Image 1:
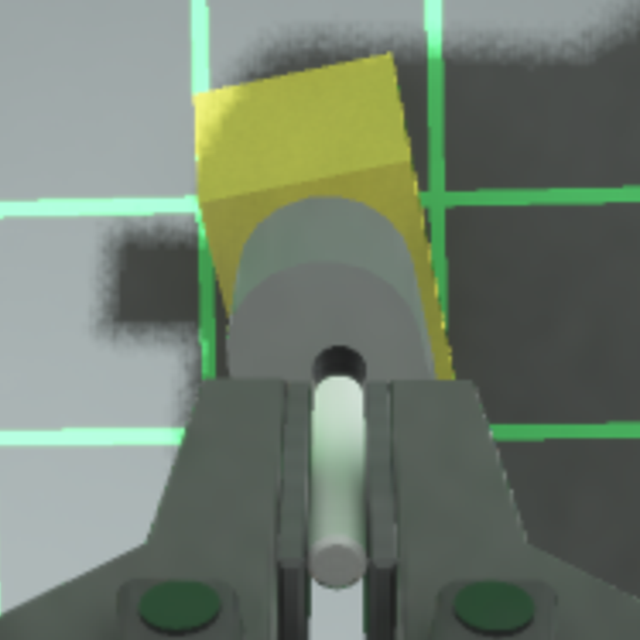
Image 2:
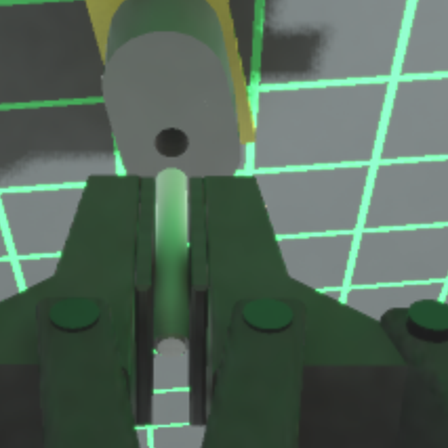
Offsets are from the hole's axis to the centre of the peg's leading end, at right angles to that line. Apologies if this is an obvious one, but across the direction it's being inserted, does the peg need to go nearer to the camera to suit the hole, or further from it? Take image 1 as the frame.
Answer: further

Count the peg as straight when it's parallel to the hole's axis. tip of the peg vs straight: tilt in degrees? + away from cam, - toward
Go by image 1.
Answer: +5°

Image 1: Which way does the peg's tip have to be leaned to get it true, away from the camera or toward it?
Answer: Toward

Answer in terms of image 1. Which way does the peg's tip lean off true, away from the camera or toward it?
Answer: Away
